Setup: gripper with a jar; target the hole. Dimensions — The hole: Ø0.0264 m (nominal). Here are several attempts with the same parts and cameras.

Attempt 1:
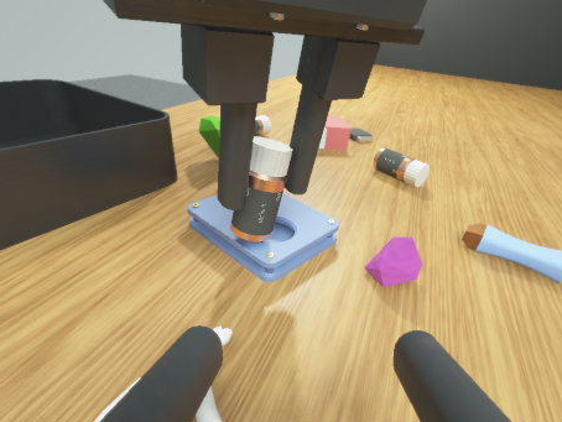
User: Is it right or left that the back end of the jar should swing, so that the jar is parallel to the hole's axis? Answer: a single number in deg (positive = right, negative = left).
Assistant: -10
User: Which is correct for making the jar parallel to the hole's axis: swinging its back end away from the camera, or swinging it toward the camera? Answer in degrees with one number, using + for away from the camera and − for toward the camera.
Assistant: -6
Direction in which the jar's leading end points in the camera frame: [-0.26, 0.84, 0.47]

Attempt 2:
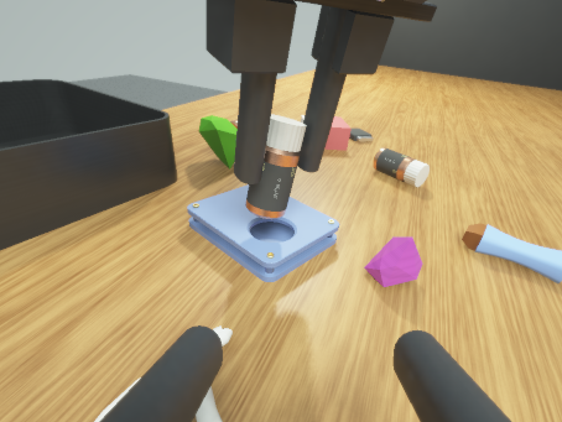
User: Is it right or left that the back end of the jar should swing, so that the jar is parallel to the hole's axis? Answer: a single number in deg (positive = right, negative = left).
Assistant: -9
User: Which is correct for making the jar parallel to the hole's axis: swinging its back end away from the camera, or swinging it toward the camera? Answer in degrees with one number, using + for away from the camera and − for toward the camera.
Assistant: -7
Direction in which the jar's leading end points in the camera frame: [-0.25, 0.85, 0.47]

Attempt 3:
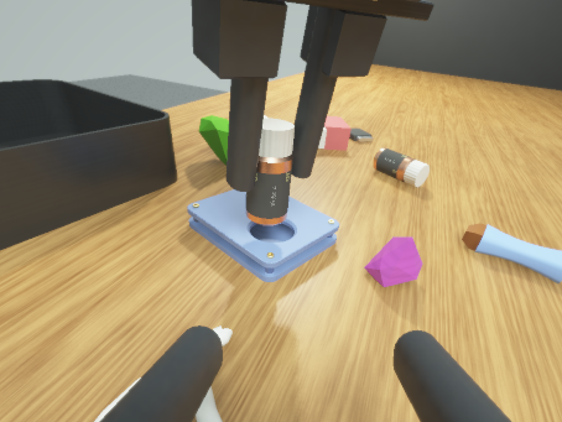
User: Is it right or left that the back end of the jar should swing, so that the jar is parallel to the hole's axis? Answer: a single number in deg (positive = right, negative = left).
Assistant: -1
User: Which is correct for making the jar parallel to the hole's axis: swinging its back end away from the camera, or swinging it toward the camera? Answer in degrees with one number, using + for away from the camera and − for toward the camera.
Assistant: -1
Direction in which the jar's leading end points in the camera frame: [-0.10, 0.81, 0.58]
